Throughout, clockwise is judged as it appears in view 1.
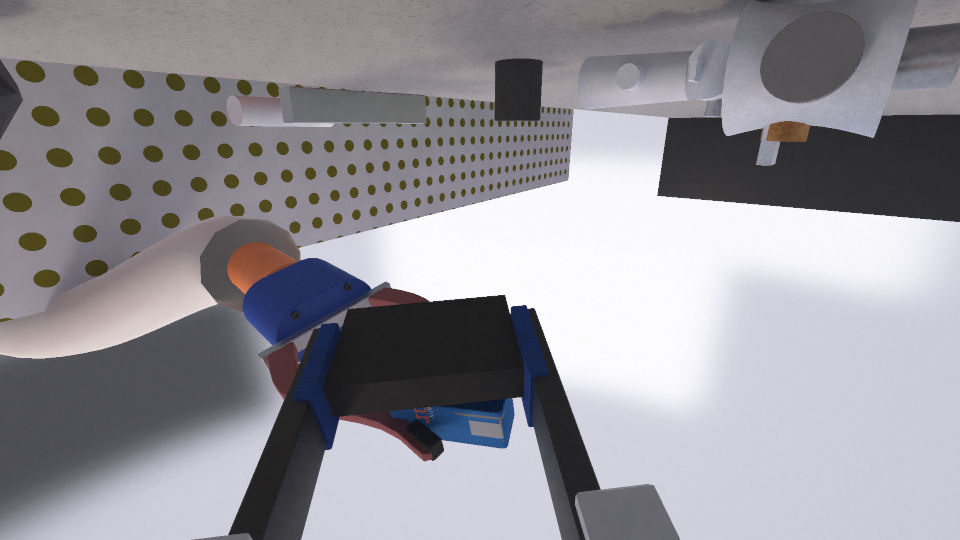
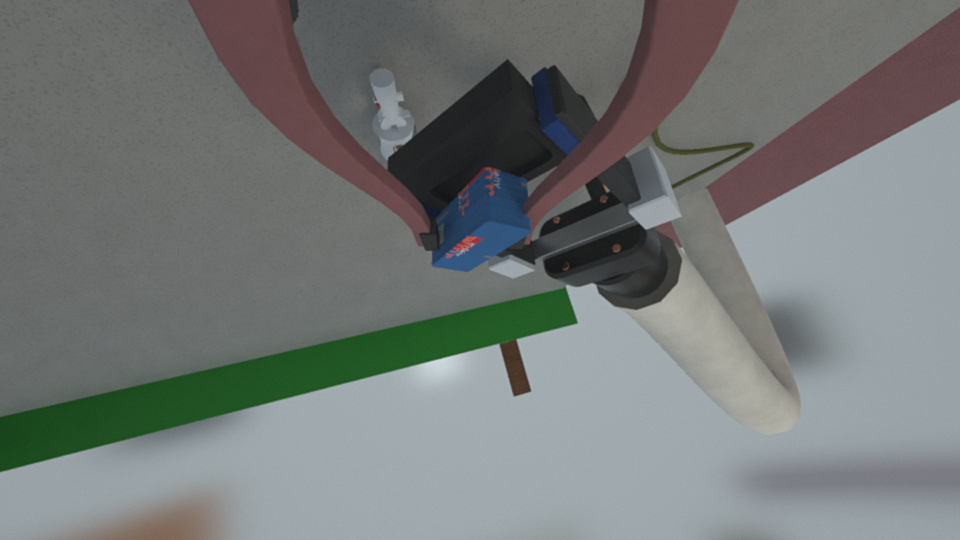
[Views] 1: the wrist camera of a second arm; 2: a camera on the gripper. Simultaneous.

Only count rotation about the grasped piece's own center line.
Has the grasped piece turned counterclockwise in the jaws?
yes
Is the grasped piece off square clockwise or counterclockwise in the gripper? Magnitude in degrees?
29° counterclockwise
